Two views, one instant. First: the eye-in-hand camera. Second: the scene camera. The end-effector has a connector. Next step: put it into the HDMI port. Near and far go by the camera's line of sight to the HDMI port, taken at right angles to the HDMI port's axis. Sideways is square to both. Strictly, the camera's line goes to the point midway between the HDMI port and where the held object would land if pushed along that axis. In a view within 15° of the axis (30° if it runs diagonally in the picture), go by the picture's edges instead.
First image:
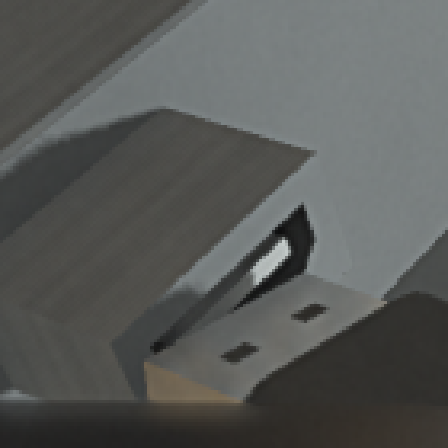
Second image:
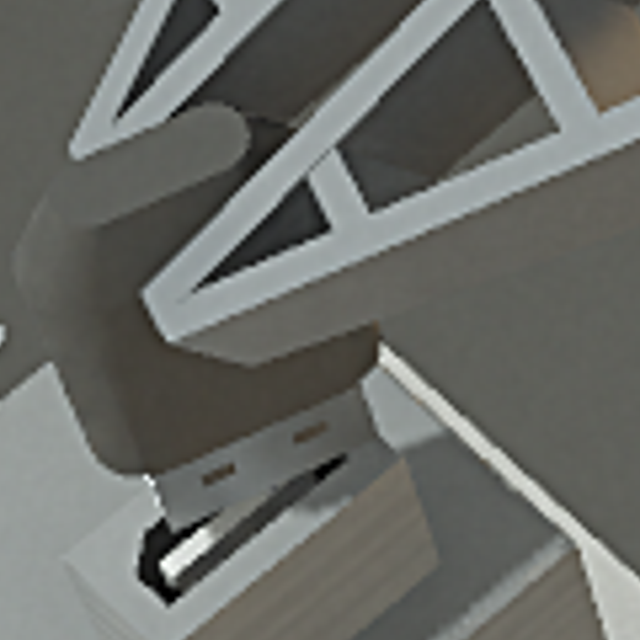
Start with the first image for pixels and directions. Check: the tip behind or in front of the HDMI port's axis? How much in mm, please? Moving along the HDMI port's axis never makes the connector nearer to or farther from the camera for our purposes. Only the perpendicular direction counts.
in front, 1.5 mm
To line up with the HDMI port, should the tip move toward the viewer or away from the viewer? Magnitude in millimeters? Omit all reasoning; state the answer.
away, 1.5 mm
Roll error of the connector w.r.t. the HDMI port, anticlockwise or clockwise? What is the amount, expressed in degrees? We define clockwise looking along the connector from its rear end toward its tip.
clockwise, 17°
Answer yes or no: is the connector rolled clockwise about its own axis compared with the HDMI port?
yes
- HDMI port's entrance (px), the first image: (241,301)
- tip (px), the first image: (228,344)
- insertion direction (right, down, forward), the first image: [-0.82, -0.26, 0.51]
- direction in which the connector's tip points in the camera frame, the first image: [-0.82, -0.26, 0.51]
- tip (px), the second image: (263,459)
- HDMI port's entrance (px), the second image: (233,506)
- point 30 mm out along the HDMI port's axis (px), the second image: (133,261)
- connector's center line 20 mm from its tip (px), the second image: (200,297)
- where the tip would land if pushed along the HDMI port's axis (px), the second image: (268,471)
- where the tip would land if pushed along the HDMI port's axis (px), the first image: (210,337)
